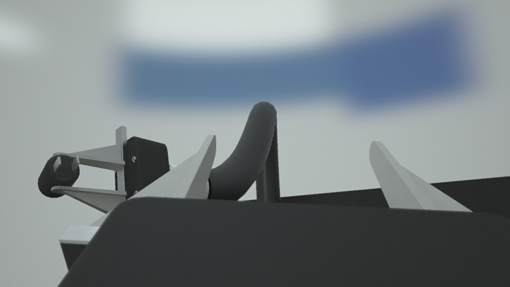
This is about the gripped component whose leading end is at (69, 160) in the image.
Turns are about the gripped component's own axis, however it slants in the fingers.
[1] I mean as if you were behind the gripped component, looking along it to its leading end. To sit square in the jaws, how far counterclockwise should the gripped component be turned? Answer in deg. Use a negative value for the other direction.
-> 8.1
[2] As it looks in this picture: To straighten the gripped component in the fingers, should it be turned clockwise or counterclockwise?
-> Clockwise
